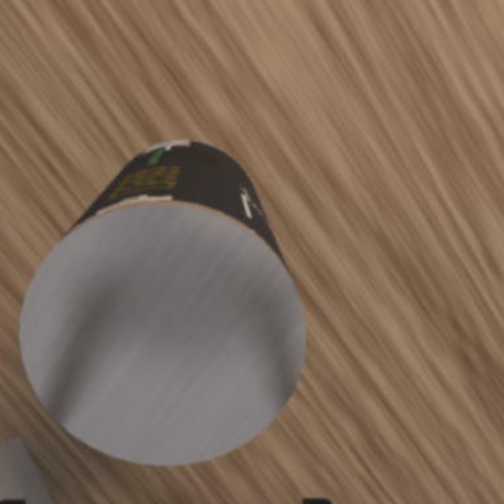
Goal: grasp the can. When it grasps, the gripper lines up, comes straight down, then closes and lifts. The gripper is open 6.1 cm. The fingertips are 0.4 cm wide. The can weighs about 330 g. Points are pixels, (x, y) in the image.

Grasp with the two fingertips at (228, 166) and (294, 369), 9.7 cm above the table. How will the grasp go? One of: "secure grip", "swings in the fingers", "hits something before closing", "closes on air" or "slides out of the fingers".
slides out of the fingers
